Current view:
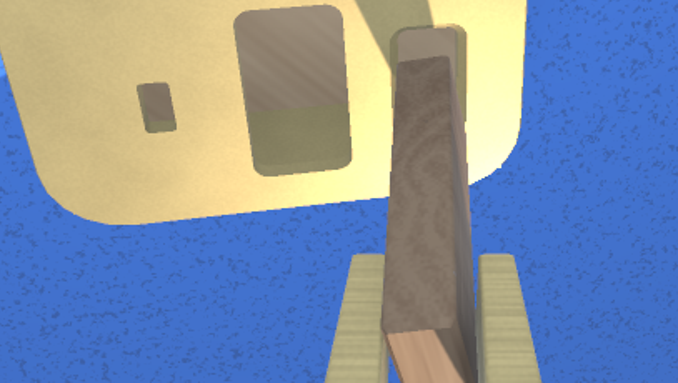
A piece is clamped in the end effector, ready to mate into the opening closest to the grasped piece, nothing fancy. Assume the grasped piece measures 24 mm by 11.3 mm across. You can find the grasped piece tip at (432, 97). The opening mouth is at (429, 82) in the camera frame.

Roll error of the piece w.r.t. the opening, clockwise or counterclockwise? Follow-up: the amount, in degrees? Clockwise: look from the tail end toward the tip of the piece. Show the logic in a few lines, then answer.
Across its tip, its midline runs from (411, 100) to (453, 95)
Matched to the opening, that would run from (411, 97) to (454, 97)
So it's rolled about 10° counterclockwise
Answer: Counterclockwise, 10 deg
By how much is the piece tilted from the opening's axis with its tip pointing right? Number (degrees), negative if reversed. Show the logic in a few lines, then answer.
Tip at (432, 97)
50 mm back along its center line: (432, 304)
If it were straight, that would be at (478, 278)
The difference has a component of 51.8 px left
At about 6.18 px/mm, that's 51.8 / 6.18 = 8.4 mm
Its tail end leans asin(8.4 / 50) = 10° that way, so its tip points right
Answer: 10
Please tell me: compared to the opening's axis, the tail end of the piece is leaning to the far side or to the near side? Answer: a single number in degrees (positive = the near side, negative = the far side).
-5
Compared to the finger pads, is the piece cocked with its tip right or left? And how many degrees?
0 deg
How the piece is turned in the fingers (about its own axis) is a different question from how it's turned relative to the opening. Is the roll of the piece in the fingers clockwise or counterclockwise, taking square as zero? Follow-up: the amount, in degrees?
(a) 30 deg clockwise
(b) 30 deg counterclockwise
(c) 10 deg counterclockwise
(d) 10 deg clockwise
c
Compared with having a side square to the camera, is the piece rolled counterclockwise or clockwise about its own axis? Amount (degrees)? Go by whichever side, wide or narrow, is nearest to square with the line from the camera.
Counterclockwise, 10 deg
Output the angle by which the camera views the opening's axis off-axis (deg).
35 deg
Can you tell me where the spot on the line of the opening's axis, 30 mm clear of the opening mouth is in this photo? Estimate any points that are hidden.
(452, 171)
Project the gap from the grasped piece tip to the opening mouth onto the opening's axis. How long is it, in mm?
5.9 mm
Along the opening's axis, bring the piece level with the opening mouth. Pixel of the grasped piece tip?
(428, 82)
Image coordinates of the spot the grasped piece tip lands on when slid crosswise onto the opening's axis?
(433, 98)
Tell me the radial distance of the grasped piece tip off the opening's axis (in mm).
0.1 mm
